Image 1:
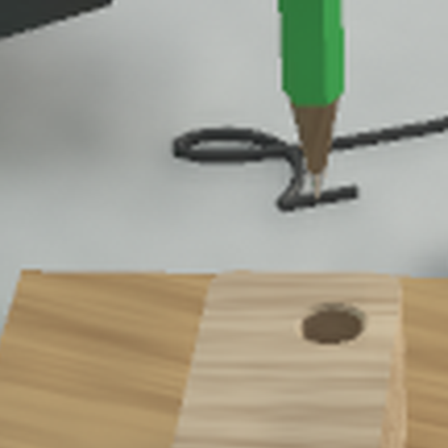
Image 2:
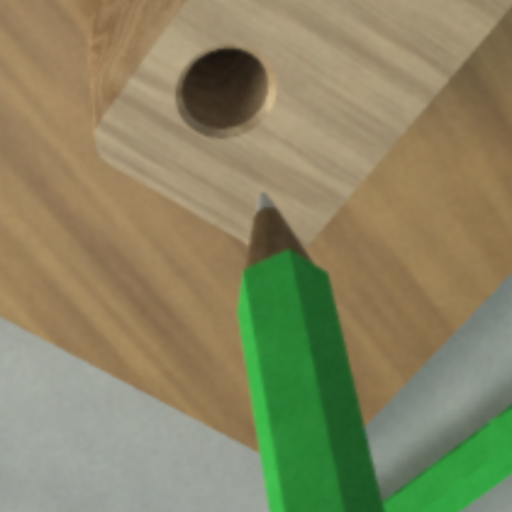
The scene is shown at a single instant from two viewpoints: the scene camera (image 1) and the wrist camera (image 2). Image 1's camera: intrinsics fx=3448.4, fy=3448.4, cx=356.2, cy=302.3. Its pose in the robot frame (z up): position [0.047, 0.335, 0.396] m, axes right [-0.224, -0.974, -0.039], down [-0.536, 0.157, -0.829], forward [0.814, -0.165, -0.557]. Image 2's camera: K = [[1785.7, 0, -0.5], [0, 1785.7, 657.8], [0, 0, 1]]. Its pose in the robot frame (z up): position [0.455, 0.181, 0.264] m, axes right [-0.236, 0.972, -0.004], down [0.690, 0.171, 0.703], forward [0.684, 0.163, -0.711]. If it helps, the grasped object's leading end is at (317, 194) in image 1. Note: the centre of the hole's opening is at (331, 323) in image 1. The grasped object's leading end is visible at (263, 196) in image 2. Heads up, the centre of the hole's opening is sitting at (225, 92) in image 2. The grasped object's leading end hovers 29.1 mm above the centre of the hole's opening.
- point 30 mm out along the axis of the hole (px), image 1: (323, 184)
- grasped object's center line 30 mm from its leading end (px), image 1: (312, 49)
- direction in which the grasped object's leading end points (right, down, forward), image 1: [0.03, 0.82, 0.57]
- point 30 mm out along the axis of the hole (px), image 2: (247, 210)
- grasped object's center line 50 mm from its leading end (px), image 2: (312, 444)
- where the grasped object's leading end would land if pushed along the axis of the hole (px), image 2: (241, 82)
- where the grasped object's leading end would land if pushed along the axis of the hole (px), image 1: (325, 329)
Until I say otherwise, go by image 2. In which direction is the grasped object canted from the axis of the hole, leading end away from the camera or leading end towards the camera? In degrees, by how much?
away, 1°
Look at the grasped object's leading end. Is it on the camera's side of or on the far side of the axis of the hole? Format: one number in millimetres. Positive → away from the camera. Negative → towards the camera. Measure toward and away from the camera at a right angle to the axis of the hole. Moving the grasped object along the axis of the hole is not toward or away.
-0.8
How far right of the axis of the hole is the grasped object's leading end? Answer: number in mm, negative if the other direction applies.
2.2
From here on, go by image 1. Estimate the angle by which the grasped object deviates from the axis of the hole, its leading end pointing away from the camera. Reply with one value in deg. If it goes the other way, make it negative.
1
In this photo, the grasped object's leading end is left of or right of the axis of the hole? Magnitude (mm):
left, 1.2 mm
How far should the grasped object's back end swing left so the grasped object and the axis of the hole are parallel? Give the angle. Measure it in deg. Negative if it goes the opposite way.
1
